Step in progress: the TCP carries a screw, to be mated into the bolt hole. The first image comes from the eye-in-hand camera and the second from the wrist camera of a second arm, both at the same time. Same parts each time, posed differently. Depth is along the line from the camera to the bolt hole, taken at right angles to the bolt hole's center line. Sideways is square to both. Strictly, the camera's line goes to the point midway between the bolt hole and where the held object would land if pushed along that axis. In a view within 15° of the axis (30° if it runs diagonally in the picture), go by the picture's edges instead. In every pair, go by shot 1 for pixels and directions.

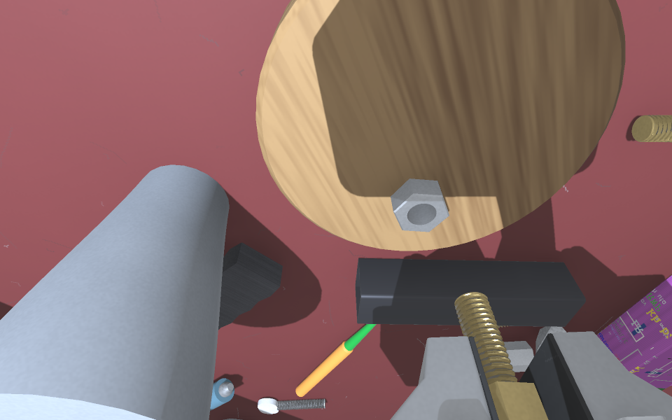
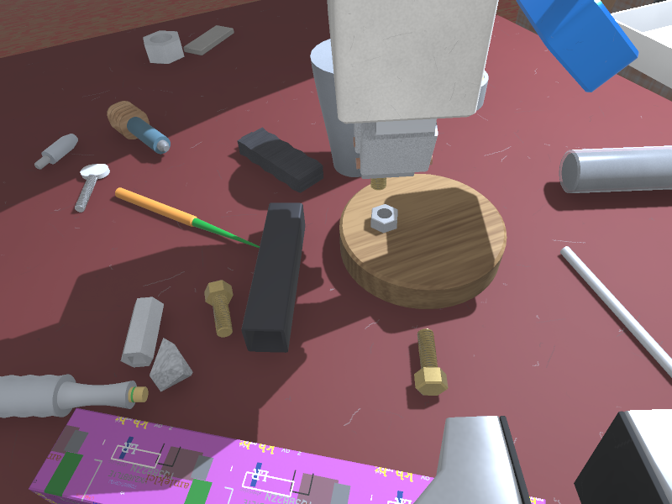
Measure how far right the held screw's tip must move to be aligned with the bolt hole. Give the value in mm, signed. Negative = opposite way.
-5.6

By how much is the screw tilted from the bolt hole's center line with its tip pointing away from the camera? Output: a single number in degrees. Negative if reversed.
0
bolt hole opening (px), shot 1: [421, 214]
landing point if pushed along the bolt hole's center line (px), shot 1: [445, 225]
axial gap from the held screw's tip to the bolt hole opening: 26.0 mm

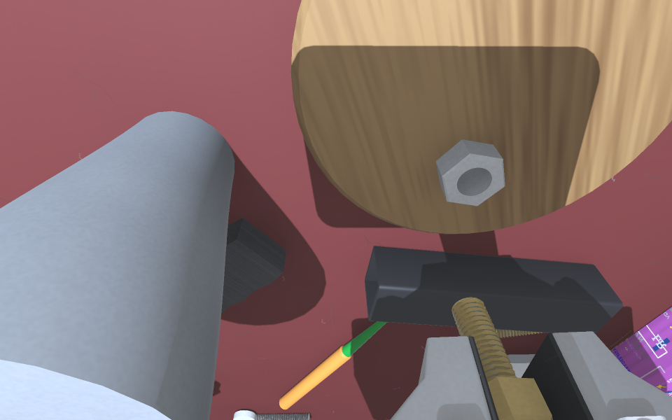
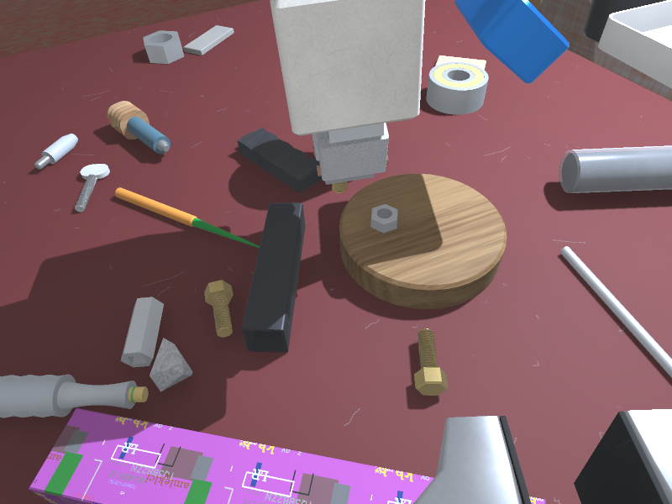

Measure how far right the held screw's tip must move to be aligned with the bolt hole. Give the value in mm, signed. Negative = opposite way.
12.8

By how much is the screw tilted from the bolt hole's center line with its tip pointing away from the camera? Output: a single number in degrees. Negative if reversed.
4
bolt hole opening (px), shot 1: [474, 182]
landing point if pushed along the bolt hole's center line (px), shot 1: [448, 252]
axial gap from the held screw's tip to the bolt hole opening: 18.5 mm

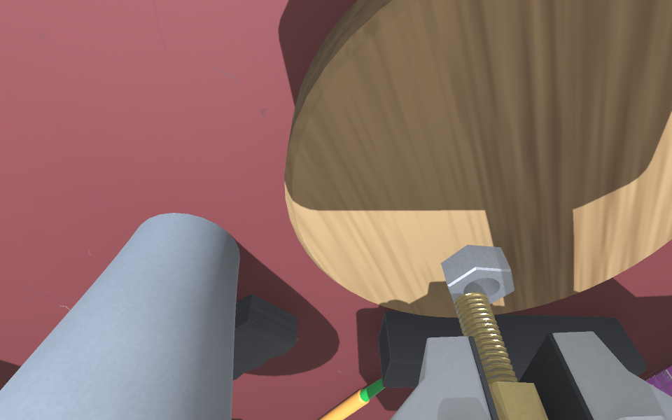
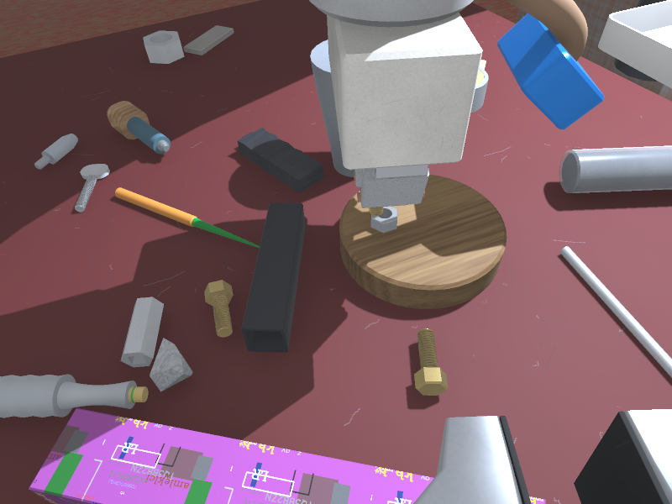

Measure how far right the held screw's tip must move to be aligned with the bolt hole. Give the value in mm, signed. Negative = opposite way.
3.3

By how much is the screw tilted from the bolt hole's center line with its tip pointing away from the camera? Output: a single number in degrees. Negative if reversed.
0
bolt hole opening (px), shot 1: [481, 289]
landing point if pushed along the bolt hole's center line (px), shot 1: [470, 300]
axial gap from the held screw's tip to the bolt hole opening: 0.2 mm

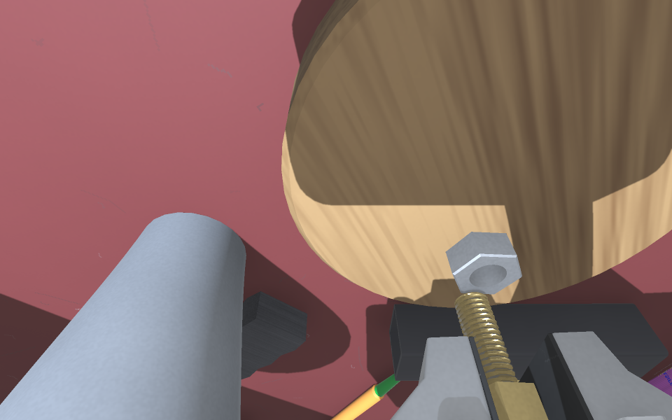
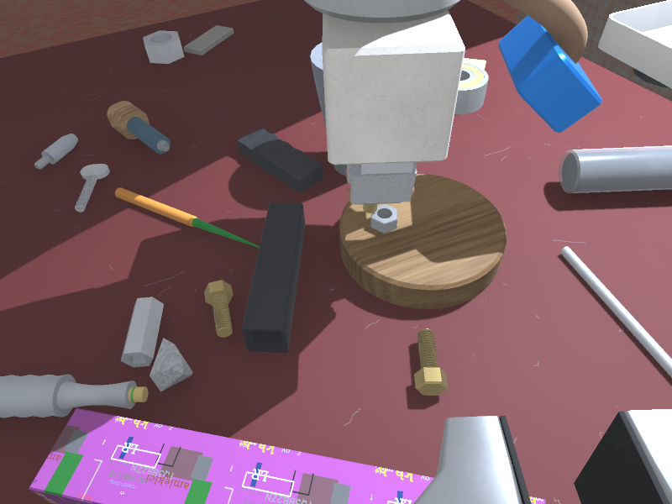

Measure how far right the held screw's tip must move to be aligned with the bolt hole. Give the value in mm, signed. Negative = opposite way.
5.6

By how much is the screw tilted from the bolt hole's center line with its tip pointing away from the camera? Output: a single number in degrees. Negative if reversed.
0
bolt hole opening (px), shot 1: [487, 276]
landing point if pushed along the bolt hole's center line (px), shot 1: [469, 296]
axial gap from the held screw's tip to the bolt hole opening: 1.1 mm
